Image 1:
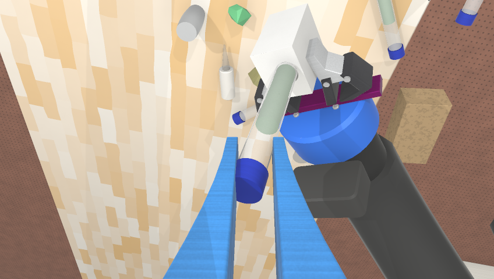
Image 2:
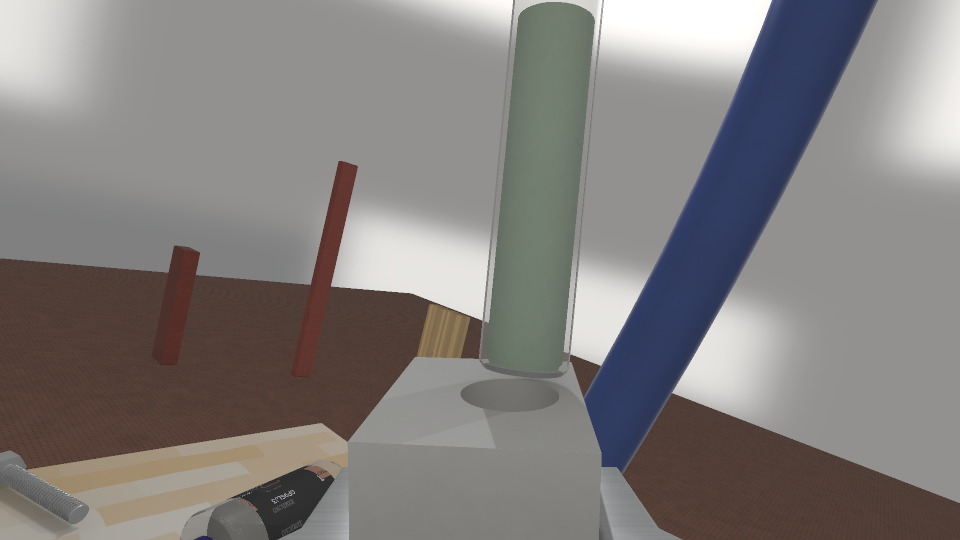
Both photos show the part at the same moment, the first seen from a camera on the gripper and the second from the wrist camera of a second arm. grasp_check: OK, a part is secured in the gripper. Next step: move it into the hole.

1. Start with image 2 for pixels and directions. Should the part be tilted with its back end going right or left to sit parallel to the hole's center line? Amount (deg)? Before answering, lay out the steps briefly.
Tip at (522,369)
50 mm back along its center line: (551,67)
If it were straight, that would be at (528,54)
The difference has a component of 24.7 px right
At about 6.28 px/mm, that's 24.7 / 6.28 = 3.9 mm
Its back end leans asin(3.9 / 50) = 4° that way, so its tip points left
=> left, 4°

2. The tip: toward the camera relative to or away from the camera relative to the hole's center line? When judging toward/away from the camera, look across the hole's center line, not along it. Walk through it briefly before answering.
Image 2: tip at (522,369), hole at (509,393)
Image 1: tip at (286,71), hole at (287,74)
Let g be the gap along the axis, d the offset away from image 2's camera, and s the offset to the right in image 2
s ≈ 2.1 mm
In image 2 it looks 4.0 mm out along the axis: 0.95 g + 0.32 d = 4.0
In image 1 it looks -1.8 mm out along the axis: 0.65 g - 0.6 d - 0.46 s = -1.8
Solving: g = 2.7 mm, d = 4.4 mm
=> away

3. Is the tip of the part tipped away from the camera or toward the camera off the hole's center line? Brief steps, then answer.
If it were straight, the part would be seen about 74° from end-on
It's seen about 80° from end-on
Its back end leans 80 - 74 = 6° away from the camera, so its tip points toward the camera
=> toward
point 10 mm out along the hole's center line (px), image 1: (283,83)
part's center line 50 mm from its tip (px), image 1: (269,117)
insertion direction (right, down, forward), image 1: [0.29, -0.74, 0.61]
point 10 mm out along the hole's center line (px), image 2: (510,331)
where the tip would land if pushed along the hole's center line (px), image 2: (522,385)
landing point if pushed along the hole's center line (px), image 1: (287,68)
